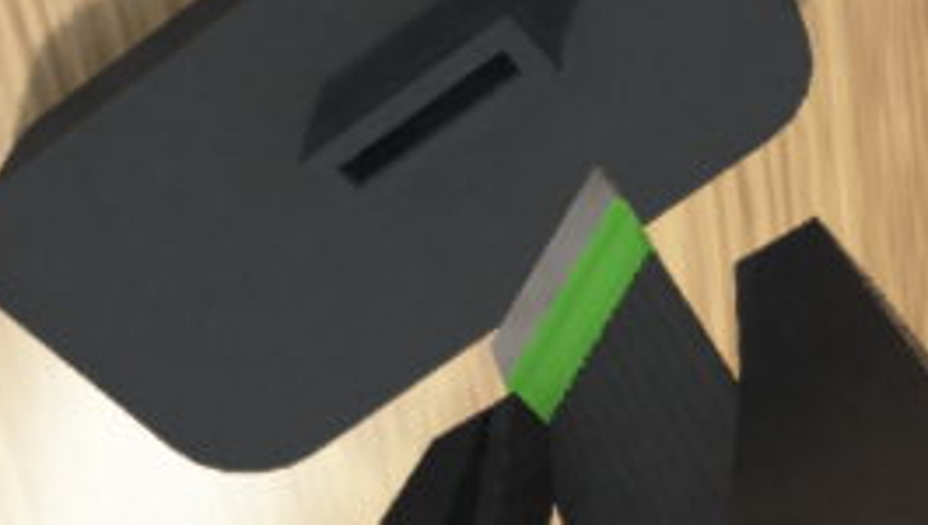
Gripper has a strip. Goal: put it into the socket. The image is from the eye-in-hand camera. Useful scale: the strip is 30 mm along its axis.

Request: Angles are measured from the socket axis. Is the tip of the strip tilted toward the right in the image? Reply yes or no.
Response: no

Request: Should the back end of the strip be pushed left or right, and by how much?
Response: Left, 16°

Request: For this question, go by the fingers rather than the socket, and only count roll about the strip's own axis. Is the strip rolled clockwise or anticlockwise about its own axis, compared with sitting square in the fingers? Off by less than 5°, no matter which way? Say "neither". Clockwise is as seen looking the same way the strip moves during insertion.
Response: anticlockwise

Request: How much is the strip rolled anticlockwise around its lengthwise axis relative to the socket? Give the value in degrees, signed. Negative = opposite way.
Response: +18

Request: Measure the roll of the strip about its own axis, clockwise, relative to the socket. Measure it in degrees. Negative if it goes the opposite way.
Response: -18

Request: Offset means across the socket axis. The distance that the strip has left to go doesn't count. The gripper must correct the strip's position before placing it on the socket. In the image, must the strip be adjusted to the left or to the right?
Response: To the left

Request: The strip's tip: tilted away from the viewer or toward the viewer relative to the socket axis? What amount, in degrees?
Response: away, 6°

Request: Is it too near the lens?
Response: No

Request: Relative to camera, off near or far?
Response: Far

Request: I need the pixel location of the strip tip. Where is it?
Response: (547, 257)

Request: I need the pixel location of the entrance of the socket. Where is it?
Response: (429, 120)

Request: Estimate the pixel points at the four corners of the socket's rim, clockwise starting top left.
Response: (339, 168), (502, 52), (520, 71), (359, 187)

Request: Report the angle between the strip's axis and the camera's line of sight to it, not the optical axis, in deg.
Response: 39°

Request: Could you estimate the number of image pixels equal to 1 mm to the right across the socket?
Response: 13.5

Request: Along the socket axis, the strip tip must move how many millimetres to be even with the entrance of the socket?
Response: 10.8 mm

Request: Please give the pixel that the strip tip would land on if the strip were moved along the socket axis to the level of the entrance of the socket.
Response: (546, 158)

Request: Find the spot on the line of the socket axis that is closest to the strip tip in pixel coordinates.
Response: (418, 217)
